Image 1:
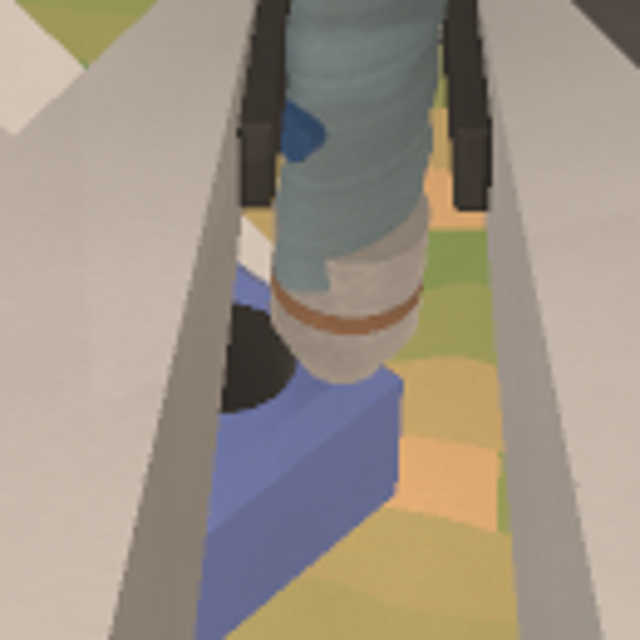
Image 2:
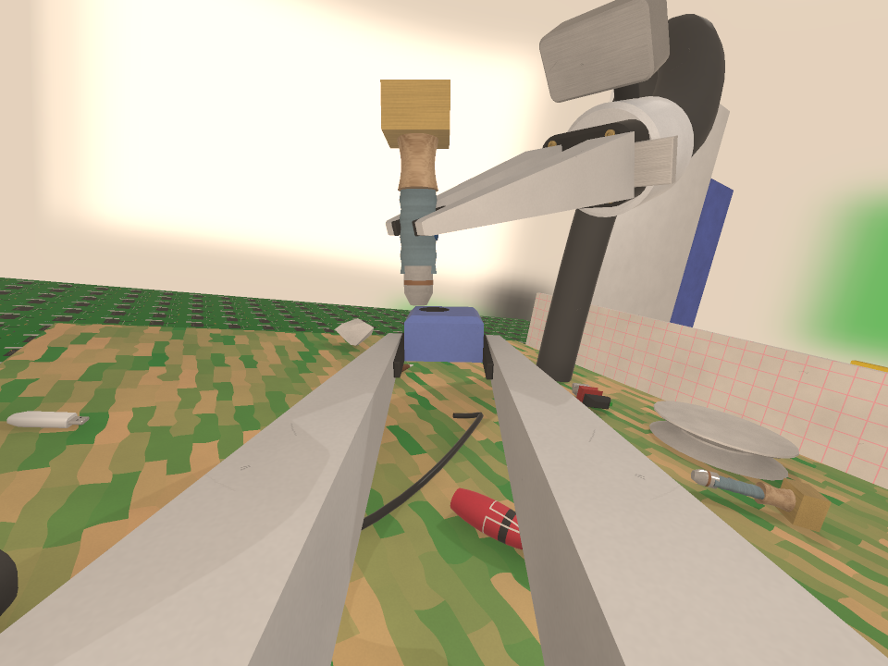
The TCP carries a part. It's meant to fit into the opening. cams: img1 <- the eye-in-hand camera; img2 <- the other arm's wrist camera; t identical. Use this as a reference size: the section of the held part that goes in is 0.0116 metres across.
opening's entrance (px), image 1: (222, 356)
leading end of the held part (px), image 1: (340, 351)
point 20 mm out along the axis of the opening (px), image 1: (219, 165)
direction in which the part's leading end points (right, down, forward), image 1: [-0.06, 0.79, 0.61]
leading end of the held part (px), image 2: (418, 304)
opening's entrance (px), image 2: (434, 309)
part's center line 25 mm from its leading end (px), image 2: (418, 241)
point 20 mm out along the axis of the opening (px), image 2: (434, 256)
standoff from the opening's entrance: 0.7 mm
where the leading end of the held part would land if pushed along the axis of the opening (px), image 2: (418, 306)
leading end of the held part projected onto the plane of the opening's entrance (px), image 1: (340, 357)

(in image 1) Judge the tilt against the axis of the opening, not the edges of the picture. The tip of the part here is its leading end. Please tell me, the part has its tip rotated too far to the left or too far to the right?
Too far to the left.

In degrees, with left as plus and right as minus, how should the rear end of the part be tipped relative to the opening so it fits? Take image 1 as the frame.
+2°

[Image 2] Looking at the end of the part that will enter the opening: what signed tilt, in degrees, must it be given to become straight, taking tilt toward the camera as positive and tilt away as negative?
-2°

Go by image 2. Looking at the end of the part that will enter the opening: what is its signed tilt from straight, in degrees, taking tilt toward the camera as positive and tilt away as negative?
2°
